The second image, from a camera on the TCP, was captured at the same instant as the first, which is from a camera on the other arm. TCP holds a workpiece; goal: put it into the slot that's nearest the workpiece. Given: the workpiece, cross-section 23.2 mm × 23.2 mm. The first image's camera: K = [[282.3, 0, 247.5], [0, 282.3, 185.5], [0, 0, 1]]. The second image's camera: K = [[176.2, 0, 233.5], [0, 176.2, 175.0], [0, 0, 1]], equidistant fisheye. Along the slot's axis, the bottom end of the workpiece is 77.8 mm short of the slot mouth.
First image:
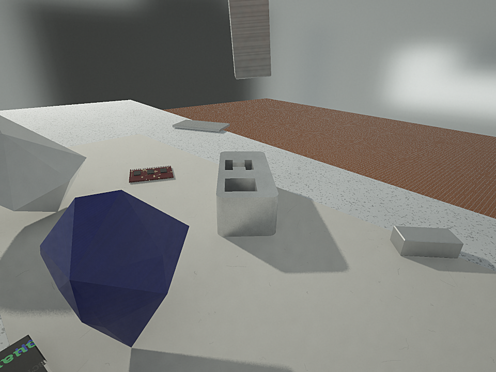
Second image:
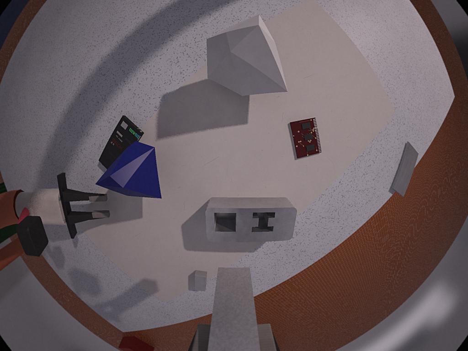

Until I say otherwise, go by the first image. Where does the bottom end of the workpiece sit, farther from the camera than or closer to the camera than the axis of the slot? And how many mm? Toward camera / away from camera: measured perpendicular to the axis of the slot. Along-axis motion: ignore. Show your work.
The first image: tip at (252, 76), slot at (240, 184)
The second image: tip at (234, 278), slot at (225, 222)
Let g be the gap along the axis, d the offset away from the first image's camera, and s the offset to the right in the first image
s ≈ 7.3 mm
In the first image it looks 74.3 mm out along the axis: 0.91 g + 0.42 d - 0.01 s = 74.3
In the second image it looks 8.8 mm across the axis (right is positive): 1.0 d - 0.01 s = 8.8
Solving: g = 77.6 mm, d = 8.9 mm
Final answer: 8.9 mm farther

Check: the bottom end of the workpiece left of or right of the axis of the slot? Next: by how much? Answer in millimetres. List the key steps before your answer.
Tip at (252, 76), slot at (240, 184)
Gap along the axis ≈ 77.8 mm
Pushed straight in, it lands at (249, 180)
Its miss has a component of 9.3 px right
Scale that way ≈ 1.27 px/mm
Offset = 9.3 / 1.27 = 7.3 mm
Final answer: 7.3 mm right
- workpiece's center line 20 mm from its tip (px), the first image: (250, 43)
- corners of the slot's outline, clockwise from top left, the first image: (225, 178), (254, 178), (257, 191), (224, 191)
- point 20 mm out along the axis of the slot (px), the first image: (240, 160)
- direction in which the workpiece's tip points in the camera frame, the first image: [0.07, 0.89, 0.45]
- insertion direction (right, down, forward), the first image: [-0.02, 0.91, 0.42]
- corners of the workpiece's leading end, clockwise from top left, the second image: (218, 267), (249, 267), (247, 287), (220, 287)
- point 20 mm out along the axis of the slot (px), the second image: (224, 231)
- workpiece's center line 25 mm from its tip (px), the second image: (234, 301)
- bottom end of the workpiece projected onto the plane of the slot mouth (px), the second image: (232, 228)
